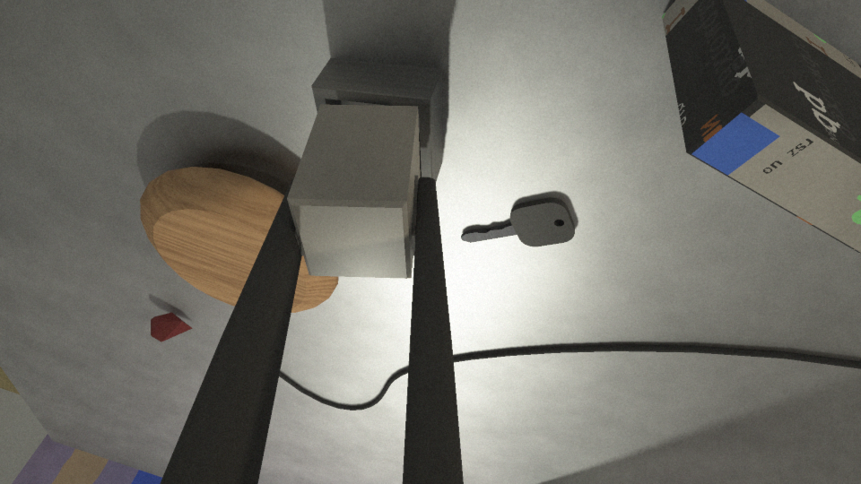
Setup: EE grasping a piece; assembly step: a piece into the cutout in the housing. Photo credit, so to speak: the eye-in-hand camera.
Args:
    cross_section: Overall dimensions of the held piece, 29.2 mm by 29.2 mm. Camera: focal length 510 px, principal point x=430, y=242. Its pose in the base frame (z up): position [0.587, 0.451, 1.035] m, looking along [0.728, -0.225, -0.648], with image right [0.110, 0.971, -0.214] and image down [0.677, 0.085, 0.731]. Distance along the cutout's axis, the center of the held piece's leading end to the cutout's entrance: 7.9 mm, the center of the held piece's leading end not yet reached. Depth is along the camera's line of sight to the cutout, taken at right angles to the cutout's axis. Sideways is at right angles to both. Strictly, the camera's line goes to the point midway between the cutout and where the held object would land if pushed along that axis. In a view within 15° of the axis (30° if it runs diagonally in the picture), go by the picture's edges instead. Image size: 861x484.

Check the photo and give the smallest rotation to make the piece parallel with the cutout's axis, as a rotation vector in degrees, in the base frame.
[10, 0, 0]
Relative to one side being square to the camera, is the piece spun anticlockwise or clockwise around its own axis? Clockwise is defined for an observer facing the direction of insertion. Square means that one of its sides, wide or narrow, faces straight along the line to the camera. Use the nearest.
anticlockwise
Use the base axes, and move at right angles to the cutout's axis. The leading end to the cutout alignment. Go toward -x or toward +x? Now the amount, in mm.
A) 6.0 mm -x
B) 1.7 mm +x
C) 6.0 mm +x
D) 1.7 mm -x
C
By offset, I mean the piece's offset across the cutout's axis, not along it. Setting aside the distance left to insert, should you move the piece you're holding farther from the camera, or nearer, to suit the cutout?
Farther
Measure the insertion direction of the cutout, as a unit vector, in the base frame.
[0.00, 0.00, -1.00]
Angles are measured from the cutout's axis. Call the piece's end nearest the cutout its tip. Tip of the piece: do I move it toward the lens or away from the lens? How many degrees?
Toward the lens, 5.5°
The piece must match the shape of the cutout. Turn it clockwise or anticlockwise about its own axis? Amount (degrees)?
anticlockwise, 0.3°
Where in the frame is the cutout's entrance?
x=375, y=143
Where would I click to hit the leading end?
x=373, y=143
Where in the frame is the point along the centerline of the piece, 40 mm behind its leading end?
x=355, y=232
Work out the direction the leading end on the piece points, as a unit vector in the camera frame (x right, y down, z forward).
[0.05, -0.73, 0.68]
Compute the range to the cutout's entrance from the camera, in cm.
17.8 cm
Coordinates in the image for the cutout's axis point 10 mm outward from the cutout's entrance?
x=367, y=161
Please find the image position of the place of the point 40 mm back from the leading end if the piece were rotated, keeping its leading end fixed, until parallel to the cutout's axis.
x=331, y=233
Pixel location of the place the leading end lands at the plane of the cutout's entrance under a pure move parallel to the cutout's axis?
x=380, y=128
